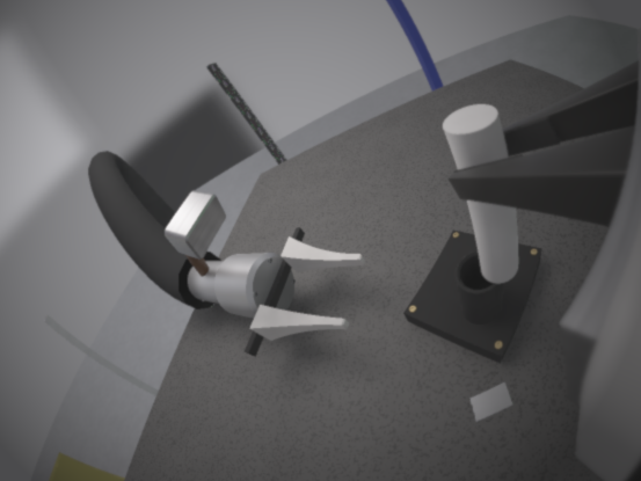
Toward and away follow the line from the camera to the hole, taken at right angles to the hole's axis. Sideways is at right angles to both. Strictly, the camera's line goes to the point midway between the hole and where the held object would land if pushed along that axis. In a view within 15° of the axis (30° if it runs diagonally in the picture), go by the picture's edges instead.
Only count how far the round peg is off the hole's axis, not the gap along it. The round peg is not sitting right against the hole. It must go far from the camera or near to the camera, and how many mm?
Far from the camera, by 7.4 mm.
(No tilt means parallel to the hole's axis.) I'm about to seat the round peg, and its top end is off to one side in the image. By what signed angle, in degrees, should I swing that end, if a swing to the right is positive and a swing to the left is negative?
2°
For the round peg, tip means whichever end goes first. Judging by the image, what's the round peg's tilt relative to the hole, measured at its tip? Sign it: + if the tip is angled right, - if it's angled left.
2°
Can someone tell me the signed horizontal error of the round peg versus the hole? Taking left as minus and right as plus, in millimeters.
+11.8 mm
